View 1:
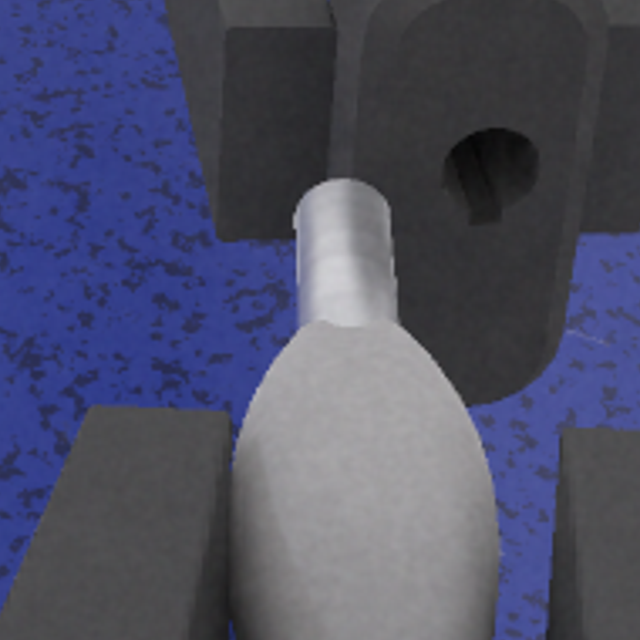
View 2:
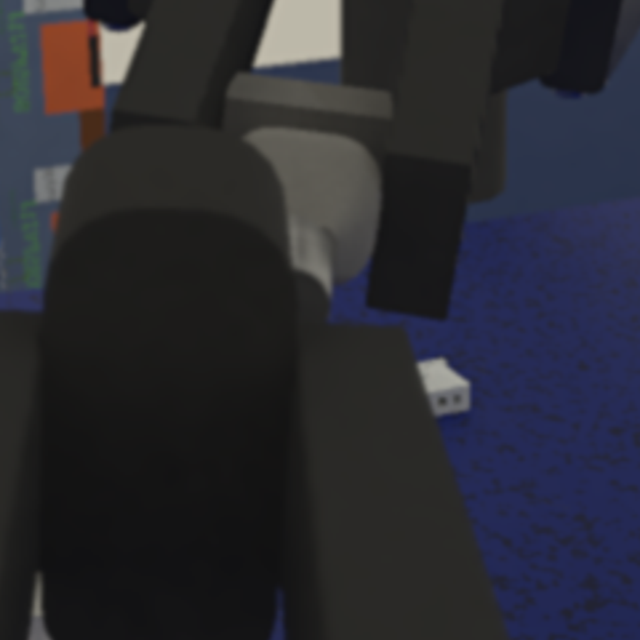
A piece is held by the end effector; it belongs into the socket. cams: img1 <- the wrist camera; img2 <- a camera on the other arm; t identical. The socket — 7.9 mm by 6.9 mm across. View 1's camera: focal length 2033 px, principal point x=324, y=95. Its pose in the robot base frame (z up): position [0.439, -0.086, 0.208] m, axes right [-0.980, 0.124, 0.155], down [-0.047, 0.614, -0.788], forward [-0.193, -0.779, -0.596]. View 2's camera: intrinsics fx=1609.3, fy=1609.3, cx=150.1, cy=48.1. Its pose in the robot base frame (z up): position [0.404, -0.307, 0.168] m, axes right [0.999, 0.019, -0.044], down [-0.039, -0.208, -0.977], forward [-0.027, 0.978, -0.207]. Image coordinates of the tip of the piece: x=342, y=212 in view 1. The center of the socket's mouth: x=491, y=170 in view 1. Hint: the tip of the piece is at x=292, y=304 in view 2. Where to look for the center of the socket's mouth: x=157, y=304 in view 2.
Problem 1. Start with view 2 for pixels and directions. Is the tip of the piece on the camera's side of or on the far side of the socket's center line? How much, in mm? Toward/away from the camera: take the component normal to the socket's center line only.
2 mm to the far side

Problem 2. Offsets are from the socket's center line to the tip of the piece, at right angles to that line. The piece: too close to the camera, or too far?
Too far

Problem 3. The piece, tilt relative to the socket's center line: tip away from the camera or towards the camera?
towards

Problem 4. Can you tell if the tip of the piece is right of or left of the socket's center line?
right

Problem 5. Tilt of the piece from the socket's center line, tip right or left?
left
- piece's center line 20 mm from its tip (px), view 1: x=355, y=439
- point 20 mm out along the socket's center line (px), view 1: x=558, y=351
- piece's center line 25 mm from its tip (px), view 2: x=299, y=212
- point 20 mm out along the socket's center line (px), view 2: x=161, y=196
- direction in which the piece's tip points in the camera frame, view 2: [-0.11, 0.19, -0.98]
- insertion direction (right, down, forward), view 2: [-0.02, 0.33, -0.94]
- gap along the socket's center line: 3 mm
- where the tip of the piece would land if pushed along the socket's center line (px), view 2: x=294, y=323
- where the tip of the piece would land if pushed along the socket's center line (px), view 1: x=336, y=188
